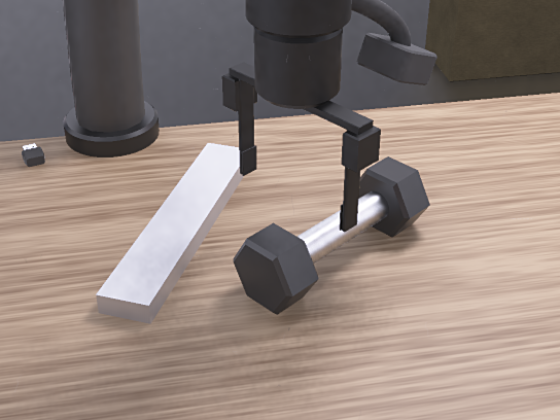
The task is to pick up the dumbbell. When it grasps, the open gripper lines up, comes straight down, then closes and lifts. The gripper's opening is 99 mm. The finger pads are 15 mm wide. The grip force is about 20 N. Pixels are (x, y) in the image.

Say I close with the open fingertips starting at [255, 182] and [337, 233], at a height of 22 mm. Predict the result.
A finger hits the dumbbell on the way in.
